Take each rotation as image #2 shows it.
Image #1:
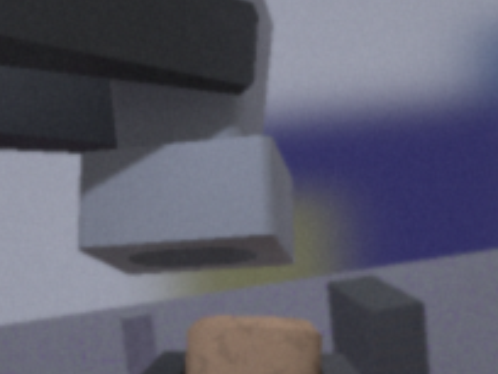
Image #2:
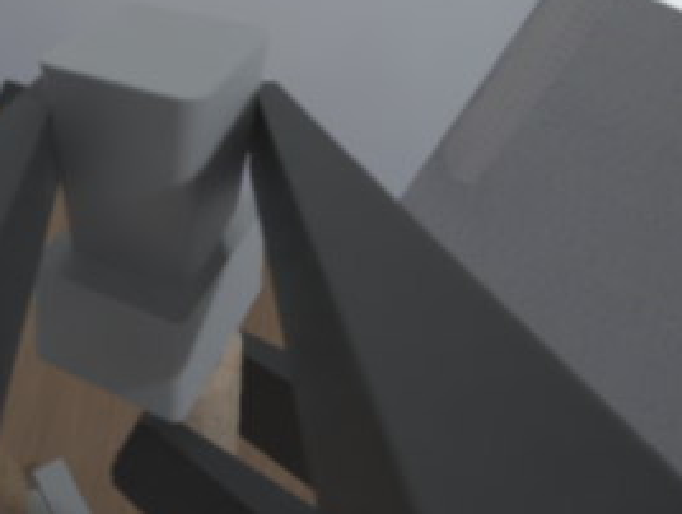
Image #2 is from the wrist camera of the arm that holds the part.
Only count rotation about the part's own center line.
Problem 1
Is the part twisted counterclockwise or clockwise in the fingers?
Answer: Clockwise
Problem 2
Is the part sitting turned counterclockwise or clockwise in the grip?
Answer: Clockwise
